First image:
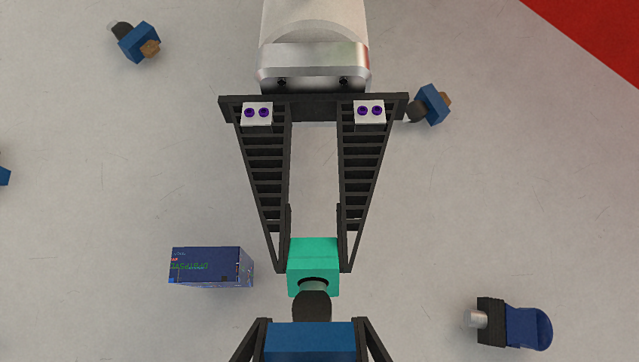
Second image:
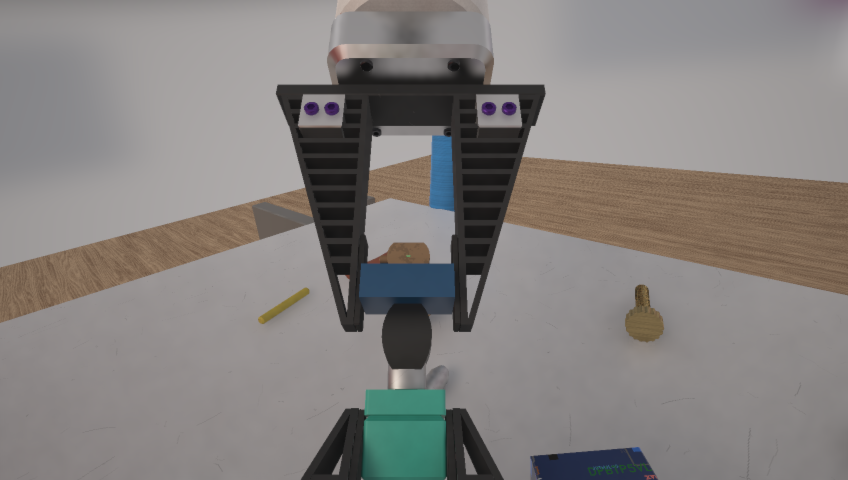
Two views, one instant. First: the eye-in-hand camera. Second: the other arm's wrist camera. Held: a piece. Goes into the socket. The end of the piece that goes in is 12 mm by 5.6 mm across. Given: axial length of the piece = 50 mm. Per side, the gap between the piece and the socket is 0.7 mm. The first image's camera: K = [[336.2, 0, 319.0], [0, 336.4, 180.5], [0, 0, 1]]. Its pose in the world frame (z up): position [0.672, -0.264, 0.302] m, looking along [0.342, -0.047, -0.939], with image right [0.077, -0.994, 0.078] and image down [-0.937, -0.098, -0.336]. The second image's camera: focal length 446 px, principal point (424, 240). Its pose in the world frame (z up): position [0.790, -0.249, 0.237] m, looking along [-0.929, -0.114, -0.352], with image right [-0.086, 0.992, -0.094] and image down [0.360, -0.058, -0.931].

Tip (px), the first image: (313, 285)
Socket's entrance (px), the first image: (313, 283)
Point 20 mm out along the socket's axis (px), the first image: (312, 321)
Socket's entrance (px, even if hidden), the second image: (406, 393)
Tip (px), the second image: (406, 390)
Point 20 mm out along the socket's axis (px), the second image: (407, 329)
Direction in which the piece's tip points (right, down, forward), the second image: [0.00, 0.89, -0.45]
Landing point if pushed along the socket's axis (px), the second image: (406, 393)
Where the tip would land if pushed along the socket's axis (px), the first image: (313, 283)
